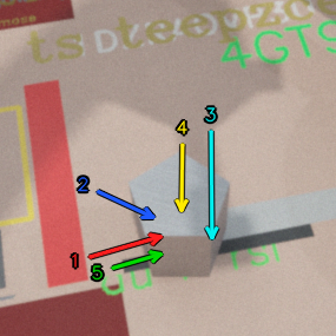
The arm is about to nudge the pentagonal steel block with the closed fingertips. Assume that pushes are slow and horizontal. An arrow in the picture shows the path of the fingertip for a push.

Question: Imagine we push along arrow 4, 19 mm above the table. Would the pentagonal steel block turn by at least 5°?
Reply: No.
